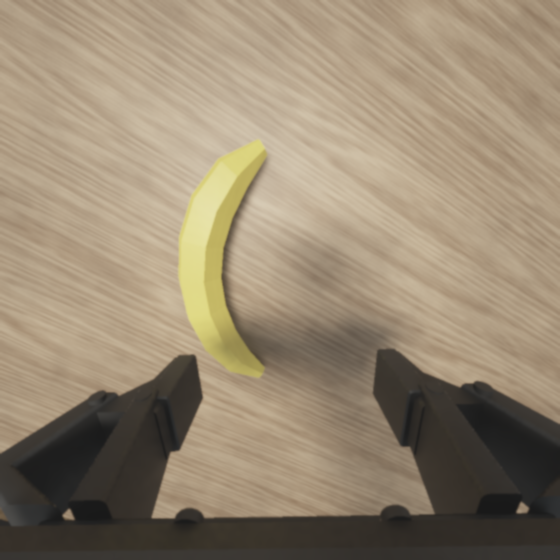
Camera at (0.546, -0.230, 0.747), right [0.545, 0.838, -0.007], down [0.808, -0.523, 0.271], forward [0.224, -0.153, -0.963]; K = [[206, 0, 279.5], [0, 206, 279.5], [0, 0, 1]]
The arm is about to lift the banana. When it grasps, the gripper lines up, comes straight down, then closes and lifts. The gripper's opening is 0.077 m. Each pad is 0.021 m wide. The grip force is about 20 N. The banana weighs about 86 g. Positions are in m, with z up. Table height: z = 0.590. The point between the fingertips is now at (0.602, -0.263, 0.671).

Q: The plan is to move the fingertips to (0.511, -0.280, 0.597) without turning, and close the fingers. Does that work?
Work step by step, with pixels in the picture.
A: Open fingertips: (140, 220) and (249, 216)
Their height above the table: 0.007 m
Way in: clear.
The fingers overlap it by 0.019 m from their tips.
Width at the pads: 0.038 m
Once gripped, the pads press on it head-on.
Weight: about 86 g
Center of mass: (214, 277), 0.044 m horizontally from the middle of where it's gripped
The pads can hold that.
Answer: Yes

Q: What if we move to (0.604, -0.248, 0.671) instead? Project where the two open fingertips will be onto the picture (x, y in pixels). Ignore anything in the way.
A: (230, 365) and (408, 360)

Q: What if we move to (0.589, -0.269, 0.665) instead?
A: (176, 353) and (343, 349)
